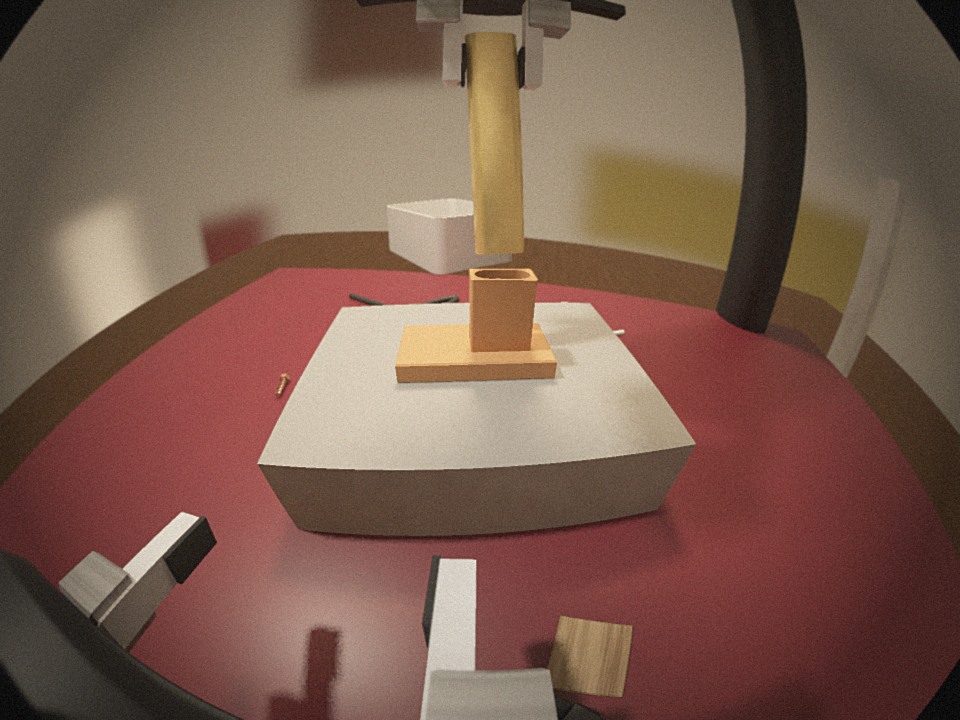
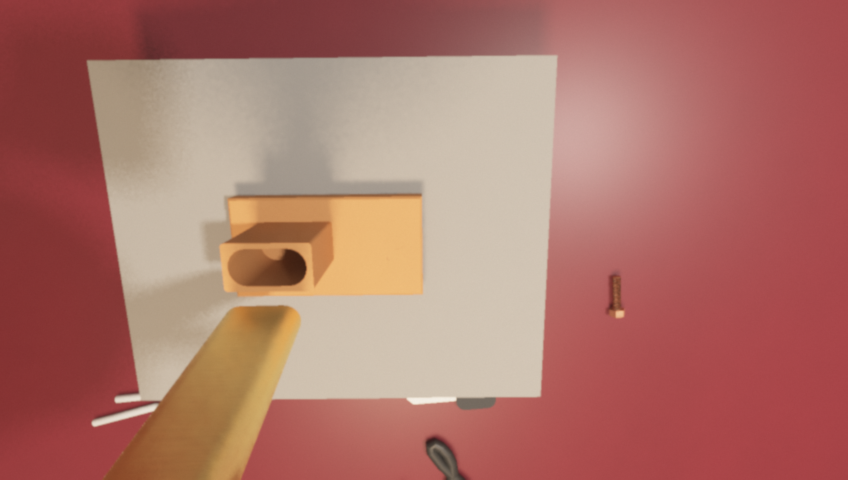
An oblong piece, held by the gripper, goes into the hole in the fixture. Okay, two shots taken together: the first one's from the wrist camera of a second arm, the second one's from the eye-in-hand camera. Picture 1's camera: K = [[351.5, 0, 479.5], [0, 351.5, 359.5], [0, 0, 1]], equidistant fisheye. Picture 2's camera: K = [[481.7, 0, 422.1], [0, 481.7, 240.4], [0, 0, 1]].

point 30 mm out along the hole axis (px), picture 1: (505, 202)
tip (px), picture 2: (263, 321)
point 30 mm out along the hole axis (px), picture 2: (226, 304)
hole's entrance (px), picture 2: (267, 267)

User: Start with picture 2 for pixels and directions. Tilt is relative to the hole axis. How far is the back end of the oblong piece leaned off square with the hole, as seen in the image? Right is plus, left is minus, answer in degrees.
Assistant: 3.4°

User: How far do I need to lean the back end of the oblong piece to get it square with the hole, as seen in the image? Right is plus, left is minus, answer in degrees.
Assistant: -3.4°
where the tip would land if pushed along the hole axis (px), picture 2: (269, 313)
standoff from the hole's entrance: 5.8 mm
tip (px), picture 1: (500, 251)
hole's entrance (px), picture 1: (502, 274)
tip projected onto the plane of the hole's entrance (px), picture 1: (499, 264)
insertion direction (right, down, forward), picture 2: [0.00, -0.23, 0.97]

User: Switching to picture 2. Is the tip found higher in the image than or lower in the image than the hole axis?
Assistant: lower

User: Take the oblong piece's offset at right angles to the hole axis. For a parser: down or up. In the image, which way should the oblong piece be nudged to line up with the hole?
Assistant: up
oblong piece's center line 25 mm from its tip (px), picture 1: (498, 195)

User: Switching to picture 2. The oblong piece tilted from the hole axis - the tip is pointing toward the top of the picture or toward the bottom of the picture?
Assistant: up

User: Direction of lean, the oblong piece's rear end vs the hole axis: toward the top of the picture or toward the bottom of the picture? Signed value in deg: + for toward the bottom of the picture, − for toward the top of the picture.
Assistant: 4.3
